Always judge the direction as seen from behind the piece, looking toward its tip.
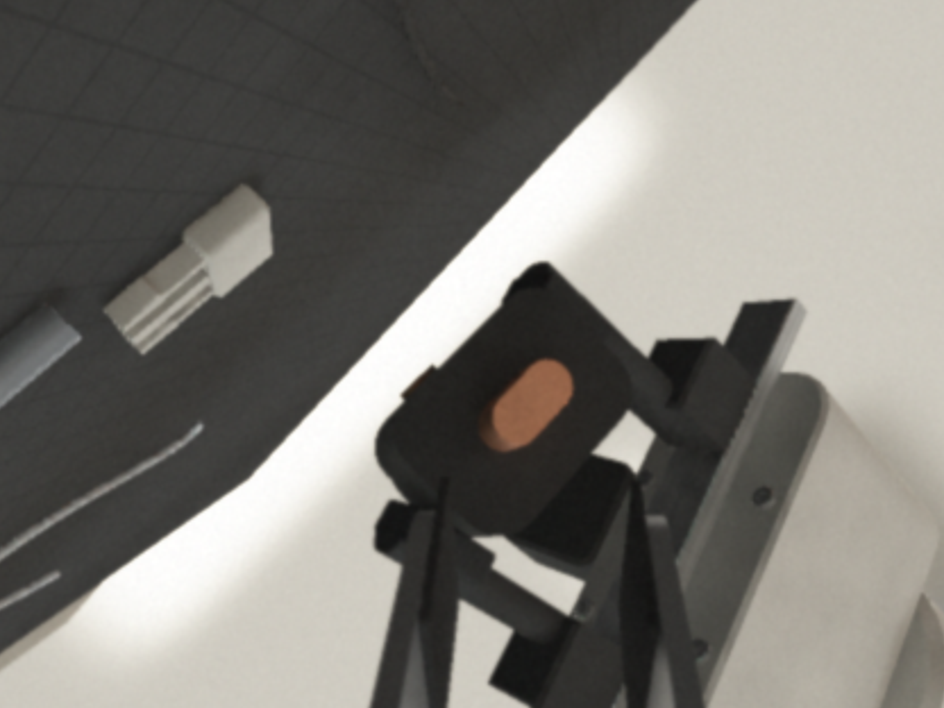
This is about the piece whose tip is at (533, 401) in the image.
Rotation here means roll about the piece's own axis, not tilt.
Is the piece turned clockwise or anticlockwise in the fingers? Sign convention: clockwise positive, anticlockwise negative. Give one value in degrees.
-15

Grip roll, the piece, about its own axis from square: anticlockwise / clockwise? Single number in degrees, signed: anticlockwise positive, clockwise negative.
15
